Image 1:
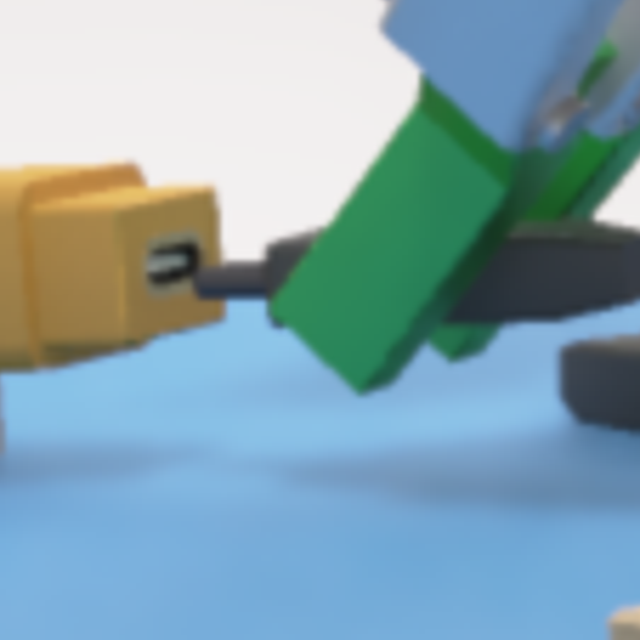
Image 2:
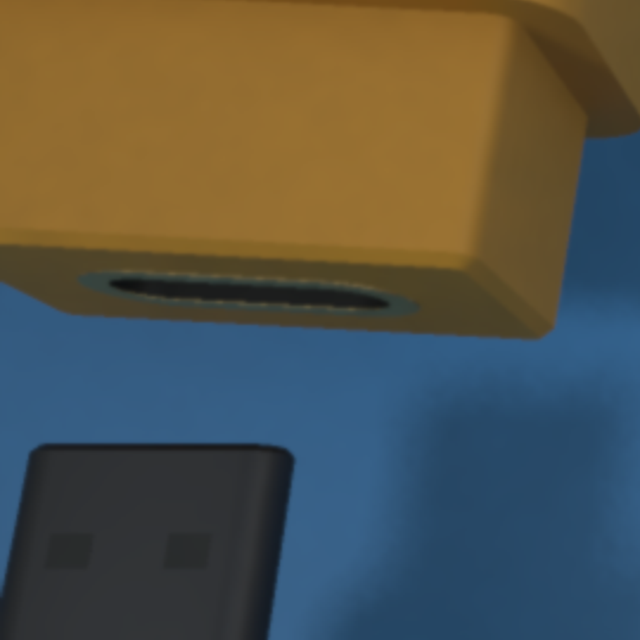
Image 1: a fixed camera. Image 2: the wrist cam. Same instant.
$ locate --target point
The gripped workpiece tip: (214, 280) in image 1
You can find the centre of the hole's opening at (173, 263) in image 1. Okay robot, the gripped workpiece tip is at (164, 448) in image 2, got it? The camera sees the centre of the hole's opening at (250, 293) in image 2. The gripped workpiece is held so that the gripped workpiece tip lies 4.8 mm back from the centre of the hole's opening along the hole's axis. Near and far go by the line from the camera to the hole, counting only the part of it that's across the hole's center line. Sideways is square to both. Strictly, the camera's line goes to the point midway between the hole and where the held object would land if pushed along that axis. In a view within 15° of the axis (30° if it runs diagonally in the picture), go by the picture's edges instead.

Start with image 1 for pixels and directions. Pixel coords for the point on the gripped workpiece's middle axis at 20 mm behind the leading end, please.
(439, 274)

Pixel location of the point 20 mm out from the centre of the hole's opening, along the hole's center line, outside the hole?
(391, 258)

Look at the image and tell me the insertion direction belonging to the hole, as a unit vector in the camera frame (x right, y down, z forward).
[-0.88, -0.04, 0.48]

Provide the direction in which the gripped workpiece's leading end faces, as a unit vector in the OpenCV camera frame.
[-0.90, -0.03, 0.43]

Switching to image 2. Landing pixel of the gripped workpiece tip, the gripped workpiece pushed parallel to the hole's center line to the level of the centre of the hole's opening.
(197, 298)

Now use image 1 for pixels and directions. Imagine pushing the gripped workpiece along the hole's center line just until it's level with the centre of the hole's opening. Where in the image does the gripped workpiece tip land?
(161, 281)

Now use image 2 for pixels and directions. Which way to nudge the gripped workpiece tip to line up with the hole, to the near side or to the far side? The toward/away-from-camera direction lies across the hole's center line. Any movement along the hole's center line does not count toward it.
near side

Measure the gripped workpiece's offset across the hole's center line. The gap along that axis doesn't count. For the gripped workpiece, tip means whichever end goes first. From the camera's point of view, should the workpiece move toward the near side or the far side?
Toward the near side.

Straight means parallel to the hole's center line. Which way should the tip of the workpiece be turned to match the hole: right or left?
Right

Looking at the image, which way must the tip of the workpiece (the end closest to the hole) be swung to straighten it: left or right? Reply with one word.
right

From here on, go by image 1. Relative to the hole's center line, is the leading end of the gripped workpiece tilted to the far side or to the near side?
near side

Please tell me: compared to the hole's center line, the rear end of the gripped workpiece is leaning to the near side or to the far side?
far side

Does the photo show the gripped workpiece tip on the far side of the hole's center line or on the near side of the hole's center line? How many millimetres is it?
2.1 mm to the near side

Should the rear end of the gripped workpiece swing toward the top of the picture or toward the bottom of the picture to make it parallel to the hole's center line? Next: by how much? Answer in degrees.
0°
